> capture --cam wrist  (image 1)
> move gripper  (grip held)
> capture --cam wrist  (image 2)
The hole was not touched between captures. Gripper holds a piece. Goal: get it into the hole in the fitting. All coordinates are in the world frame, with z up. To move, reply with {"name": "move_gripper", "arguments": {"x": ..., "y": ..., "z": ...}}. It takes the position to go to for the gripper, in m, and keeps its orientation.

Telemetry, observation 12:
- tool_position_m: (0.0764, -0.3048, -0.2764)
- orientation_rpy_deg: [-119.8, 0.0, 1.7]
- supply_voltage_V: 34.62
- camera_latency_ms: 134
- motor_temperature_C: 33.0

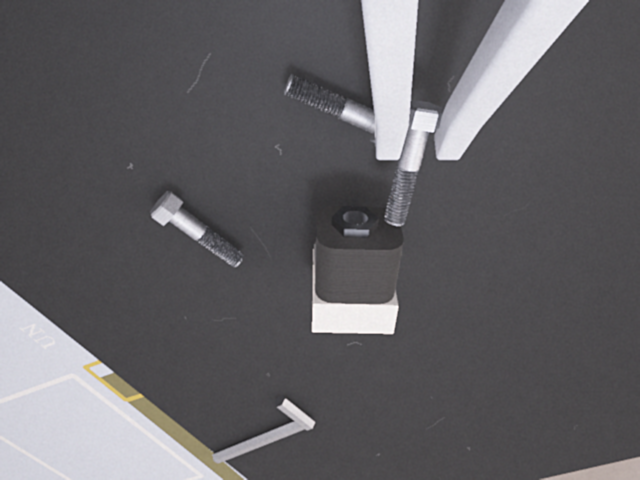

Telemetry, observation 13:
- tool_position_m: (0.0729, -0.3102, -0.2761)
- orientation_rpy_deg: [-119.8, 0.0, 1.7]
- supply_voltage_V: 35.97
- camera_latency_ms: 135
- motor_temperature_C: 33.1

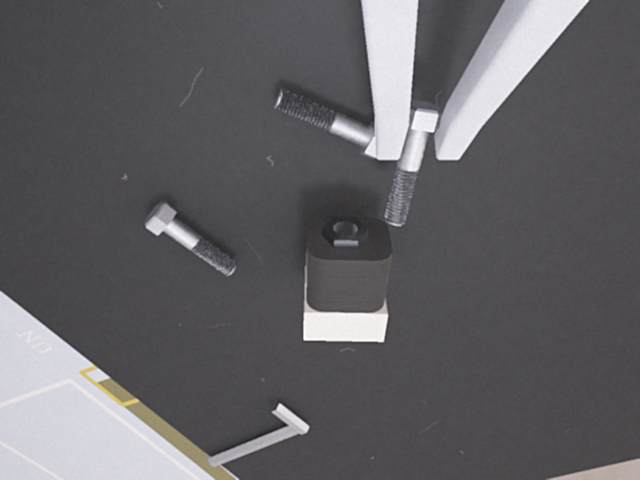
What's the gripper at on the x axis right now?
0.0729
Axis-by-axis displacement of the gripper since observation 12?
(-0.0035, -0.0054, 0.0003)
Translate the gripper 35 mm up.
{"name": "move_gripper", "arguments": {"x": 0.0729, "y": -0.3102, "z": -0.2411}}
